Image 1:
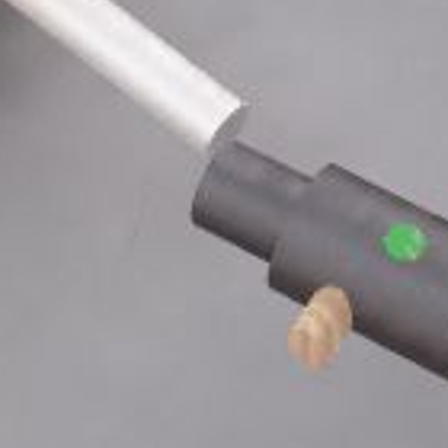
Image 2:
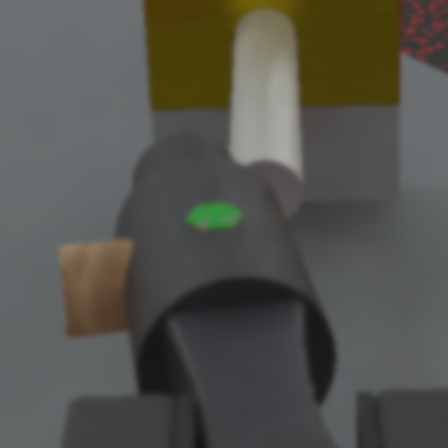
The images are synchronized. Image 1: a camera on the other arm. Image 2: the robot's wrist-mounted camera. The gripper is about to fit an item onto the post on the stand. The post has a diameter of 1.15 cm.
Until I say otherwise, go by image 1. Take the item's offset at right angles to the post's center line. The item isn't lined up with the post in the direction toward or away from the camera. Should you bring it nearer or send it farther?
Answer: Farther

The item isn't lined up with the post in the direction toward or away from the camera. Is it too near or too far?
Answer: Too near

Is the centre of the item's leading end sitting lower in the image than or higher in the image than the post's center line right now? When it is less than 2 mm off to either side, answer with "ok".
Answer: Lower

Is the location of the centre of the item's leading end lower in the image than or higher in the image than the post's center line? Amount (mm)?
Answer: 8.3 mm lower
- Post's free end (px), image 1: [227, 131]
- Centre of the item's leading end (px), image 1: [214, 182]
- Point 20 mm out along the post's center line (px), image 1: [314, 199]
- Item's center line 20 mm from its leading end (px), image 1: [317, 234]
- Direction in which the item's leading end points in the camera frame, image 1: [-0.87, -0.44, 0.23]
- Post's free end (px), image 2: [265, 192]
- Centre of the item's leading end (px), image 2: [185, 180]
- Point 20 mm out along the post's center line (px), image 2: [265, 264]
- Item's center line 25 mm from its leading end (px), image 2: [207, 261]
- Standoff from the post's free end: 7.1 mm
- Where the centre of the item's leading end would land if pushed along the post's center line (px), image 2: [187, 157]
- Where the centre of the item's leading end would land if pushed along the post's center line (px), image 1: [183, 157]

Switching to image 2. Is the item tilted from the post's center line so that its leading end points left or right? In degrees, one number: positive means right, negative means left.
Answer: -10

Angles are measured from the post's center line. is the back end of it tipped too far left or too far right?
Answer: right
